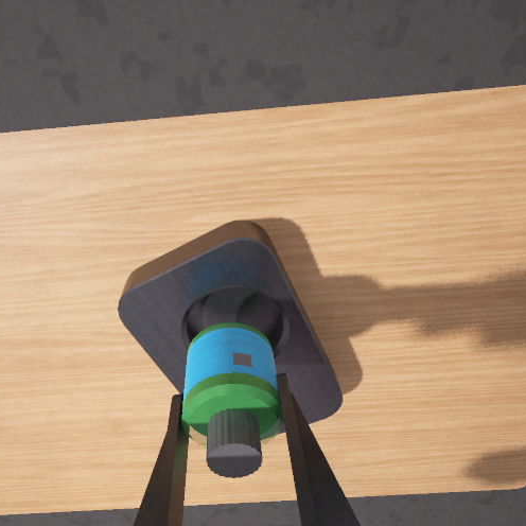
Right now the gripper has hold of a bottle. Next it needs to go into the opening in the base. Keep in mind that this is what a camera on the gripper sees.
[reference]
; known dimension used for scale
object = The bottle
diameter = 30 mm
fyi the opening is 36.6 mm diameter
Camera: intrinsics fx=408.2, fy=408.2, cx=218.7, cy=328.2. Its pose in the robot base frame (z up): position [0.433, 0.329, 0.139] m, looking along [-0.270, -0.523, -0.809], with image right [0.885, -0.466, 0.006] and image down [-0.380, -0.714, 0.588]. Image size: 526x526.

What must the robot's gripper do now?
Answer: It's lined up and straight, so slide it straight in.

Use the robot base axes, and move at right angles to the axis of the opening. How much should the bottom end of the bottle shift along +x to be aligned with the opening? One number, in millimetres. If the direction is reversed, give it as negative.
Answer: 2.7

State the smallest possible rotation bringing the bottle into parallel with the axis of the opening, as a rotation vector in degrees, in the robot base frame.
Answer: [0, 0, 0]

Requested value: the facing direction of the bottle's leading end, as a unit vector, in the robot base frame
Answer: [0.00, 0.00, -1.00]

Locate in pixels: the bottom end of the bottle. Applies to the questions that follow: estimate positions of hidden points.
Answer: (229, 353)

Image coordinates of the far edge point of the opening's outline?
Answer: (236, 369)

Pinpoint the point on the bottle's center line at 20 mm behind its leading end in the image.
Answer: (231, 394)

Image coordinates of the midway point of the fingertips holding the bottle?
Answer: (231, 388)

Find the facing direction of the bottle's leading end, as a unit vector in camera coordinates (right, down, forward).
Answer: [-0.01, -0.59, 0.81]

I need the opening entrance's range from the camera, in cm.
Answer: 15.3 cm

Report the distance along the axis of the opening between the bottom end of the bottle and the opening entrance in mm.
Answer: 10.6 mm

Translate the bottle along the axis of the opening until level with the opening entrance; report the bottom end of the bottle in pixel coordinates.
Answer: (229, 335)

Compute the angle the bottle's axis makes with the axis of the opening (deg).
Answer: 0 degrees
